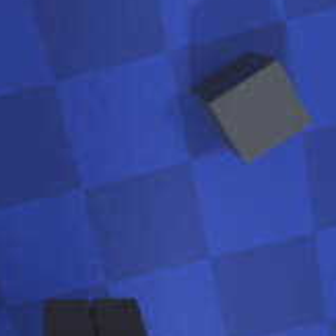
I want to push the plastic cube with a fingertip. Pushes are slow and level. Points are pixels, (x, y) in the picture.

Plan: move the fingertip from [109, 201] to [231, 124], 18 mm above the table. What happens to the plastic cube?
It slides along with almost no turn.
